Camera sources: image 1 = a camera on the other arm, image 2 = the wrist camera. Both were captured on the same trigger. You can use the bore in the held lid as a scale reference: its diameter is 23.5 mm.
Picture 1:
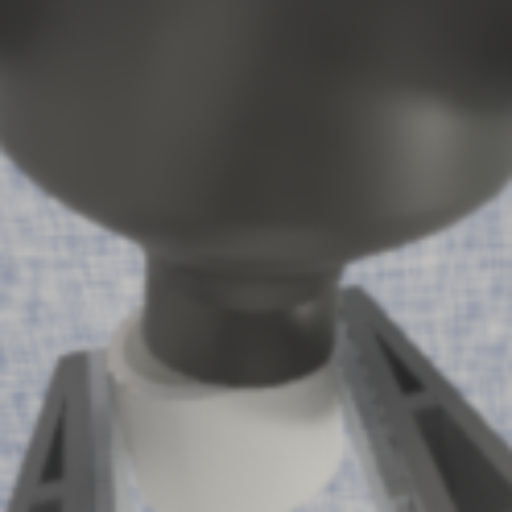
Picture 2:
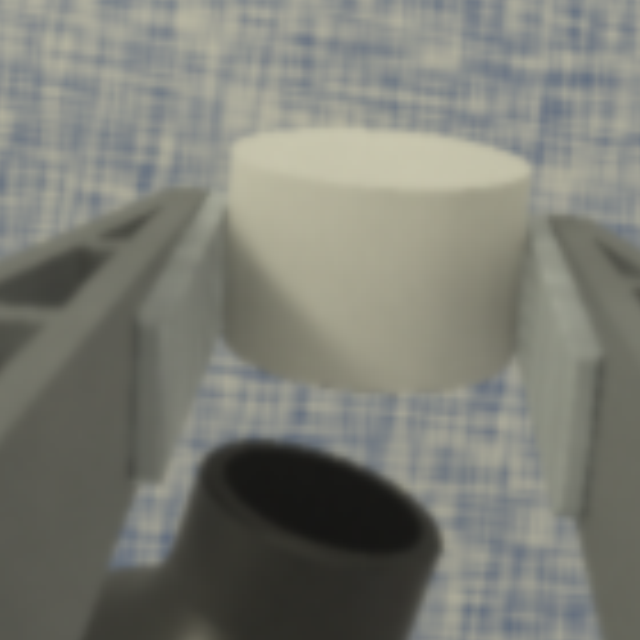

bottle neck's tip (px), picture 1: [238, 335]
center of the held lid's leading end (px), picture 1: [212, 330]
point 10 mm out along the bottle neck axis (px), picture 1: [232, 412]
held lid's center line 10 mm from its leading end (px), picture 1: [227, 397]
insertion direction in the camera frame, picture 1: [0.06, -0.97, -0.24]
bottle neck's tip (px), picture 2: [323, 498]
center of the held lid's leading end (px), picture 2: [367, 343]
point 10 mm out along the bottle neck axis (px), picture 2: [360, 394]
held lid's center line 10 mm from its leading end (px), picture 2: [374, 243]
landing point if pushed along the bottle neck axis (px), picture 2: [336, 430]
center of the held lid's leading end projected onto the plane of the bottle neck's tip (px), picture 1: [217, 264]
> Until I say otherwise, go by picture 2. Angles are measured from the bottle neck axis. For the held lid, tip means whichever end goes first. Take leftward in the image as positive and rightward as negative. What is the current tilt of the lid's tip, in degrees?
-15°
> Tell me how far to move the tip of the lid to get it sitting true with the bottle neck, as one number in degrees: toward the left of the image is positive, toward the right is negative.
15°
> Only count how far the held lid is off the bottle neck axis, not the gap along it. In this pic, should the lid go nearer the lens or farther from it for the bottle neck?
Nearer
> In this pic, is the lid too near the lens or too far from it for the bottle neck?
Too far
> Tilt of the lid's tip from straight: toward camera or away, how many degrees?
Away, 2°
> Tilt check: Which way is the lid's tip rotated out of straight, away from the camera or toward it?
The tip is rotated 2° away from the camera.
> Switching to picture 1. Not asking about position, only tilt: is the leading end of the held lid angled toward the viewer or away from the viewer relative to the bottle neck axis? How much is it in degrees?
toward, 2°
